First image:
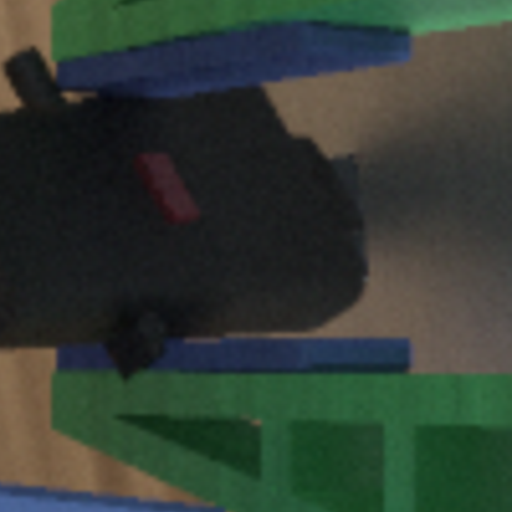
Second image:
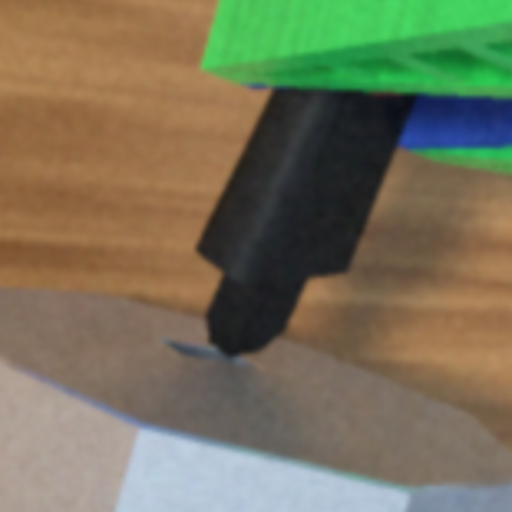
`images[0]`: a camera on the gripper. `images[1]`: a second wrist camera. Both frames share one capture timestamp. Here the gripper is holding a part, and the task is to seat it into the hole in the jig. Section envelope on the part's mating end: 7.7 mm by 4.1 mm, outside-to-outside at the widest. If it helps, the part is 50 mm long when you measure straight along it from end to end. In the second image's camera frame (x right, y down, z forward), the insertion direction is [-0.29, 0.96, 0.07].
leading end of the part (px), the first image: (330, 196)
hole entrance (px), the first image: (332, 219)
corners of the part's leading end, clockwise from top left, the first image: (299, 176), (327, 157), (361, 216), (333, 235)
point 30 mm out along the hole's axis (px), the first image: (26, 246)
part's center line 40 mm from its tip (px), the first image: (37, 228)
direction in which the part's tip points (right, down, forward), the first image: [0.47, -0.10, 0.88]
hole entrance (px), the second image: (211, 353)
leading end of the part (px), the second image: (234, 347)
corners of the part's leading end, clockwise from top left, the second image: (208, 342), (240, 337), (260, 351), (229, 358)
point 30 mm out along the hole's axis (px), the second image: (303, 40)
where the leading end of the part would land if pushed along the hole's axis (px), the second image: (231, 359)
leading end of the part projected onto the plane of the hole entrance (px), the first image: (340, 195)

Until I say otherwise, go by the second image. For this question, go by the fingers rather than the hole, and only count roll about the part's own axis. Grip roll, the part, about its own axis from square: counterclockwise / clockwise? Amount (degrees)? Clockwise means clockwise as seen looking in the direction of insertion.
counterclockwise, 30°

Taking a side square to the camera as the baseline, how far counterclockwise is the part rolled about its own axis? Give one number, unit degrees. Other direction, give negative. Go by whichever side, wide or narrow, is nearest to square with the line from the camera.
-30

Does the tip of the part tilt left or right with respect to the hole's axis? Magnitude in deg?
left, 7°

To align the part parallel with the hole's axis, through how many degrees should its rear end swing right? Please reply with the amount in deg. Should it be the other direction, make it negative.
-7

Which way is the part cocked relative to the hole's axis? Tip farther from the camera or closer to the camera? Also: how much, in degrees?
farther, 13°

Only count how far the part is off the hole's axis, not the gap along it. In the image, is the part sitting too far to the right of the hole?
Yes

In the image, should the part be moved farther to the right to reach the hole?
No

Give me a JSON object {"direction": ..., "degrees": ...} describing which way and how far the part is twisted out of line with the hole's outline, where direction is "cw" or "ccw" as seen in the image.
{"direction": "ccw", "degrees": 25}

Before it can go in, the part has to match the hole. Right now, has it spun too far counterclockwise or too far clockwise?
counterclockwise
